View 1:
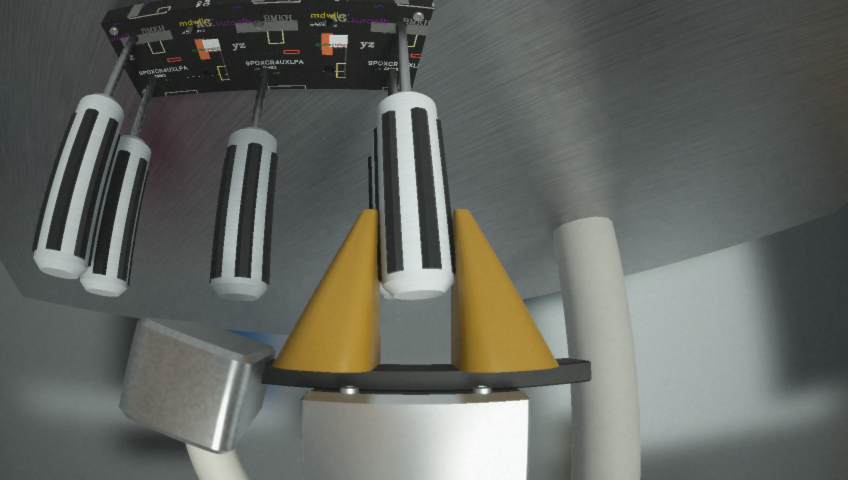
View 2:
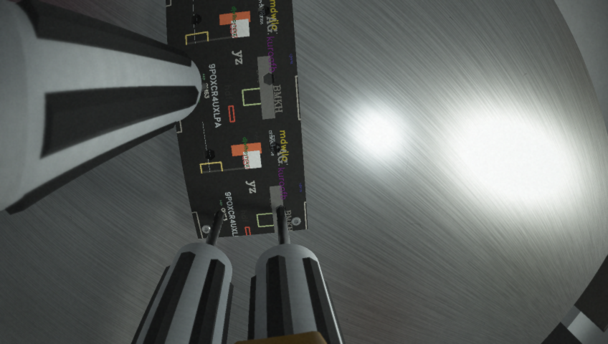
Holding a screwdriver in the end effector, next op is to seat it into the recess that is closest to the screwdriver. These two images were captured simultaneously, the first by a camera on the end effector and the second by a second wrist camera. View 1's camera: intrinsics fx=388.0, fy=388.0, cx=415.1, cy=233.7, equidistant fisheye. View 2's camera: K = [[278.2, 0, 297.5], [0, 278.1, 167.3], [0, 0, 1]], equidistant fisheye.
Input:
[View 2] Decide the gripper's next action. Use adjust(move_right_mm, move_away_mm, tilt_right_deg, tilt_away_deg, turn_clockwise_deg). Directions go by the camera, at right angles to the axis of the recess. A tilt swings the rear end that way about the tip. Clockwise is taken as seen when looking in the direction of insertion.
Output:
adjust(0.0, 0.0, 0, 0, 10)
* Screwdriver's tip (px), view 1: (400, 26)
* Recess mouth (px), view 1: (400, 26)
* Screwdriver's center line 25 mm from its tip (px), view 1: (403, 68)
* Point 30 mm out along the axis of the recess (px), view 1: (404, 77)
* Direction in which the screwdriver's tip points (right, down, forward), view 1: [-0.06, -0.94, 0.33]
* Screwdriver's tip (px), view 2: (280, 210)
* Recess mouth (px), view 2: (280, 210)
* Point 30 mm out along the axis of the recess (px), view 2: (284, 244)
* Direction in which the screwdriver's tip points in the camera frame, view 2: [-0.10, -0.28, 0.96]
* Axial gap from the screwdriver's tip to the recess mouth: 0.2 mm
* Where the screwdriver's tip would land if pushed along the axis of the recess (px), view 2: (280, 210)
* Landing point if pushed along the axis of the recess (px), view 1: (400, 26)
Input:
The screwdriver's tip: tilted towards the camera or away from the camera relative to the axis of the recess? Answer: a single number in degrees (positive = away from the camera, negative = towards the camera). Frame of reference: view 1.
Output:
-0.1
